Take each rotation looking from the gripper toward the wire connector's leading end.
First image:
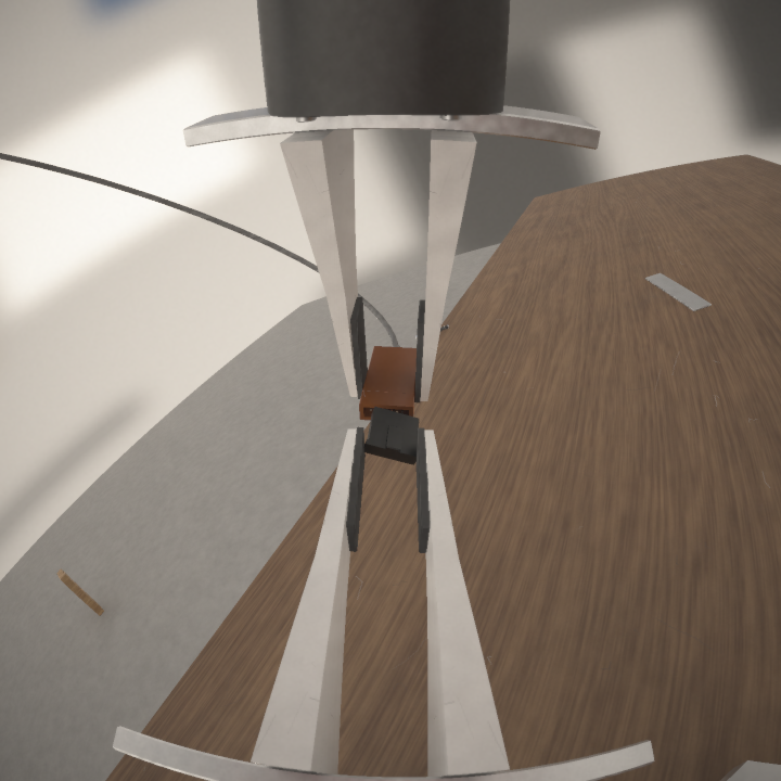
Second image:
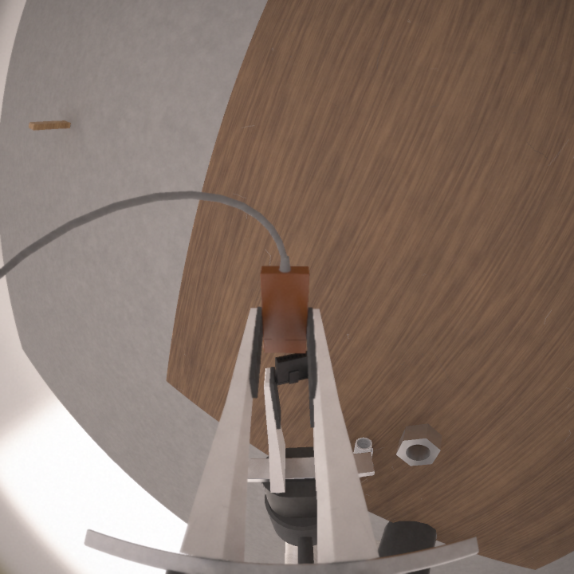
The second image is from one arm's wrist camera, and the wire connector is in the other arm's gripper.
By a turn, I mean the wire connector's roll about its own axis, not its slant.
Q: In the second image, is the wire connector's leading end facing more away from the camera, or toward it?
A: Toward
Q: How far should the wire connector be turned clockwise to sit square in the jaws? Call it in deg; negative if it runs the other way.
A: -16.2
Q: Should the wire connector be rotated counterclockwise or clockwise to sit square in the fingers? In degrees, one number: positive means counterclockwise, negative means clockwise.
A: 16.2
